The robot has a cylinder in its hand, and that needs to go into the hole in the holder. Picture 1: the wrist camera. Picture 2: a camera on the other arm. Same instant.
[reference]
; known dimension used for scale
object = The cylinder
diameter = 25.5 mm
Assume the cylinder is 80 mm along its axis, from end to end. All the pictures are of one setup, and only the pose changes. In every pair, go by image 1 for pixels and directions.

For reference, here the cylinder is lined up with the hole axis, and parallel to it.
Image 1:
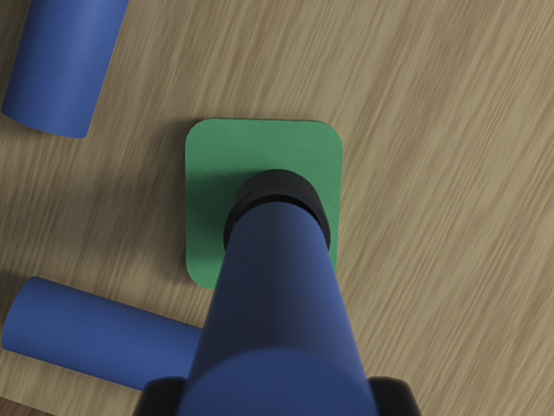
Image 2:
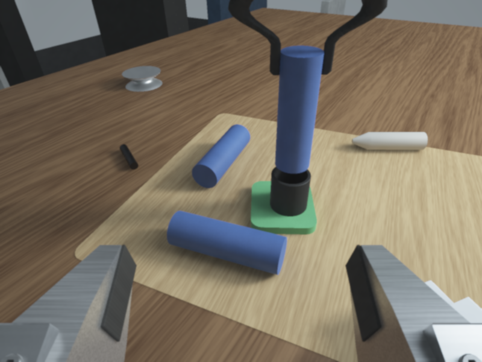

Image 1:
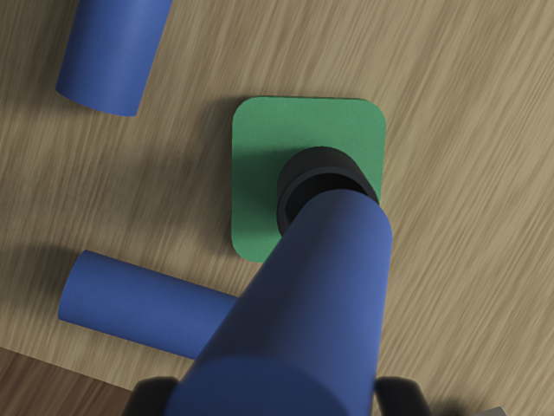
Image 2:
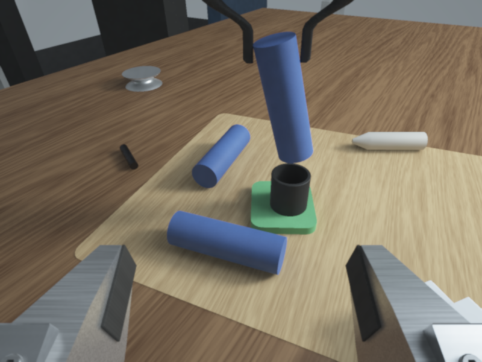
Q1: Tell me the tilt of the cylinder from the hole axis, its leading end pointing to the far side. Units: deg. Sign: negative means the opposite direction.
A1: 4

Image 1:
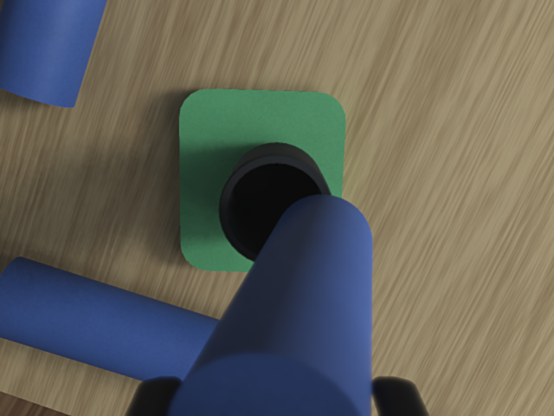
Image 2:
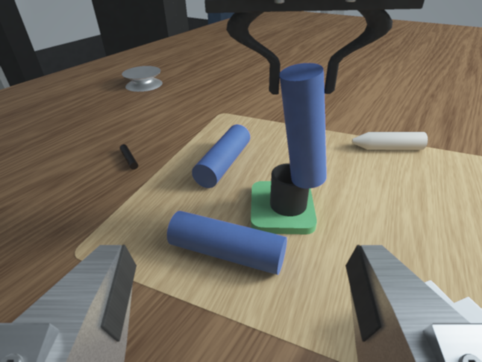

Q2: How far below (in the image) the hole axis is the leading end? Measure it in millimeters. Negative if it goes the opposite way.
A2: 7.5

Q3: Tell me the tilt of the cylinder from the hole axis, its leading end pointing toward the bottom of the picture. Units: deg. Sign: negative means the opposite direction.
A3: -2
